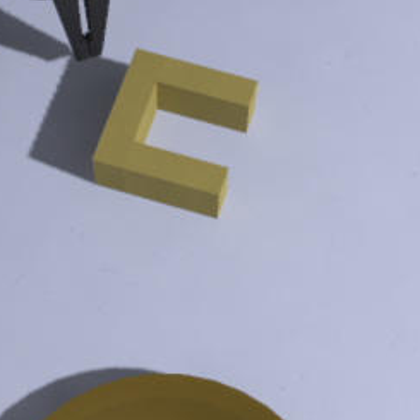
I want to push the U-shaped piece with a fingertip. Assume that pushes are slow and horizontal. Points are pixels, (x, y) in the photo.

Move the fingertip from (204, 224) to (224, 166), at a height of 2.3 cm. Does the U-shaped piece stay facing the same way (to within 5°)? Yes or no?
No
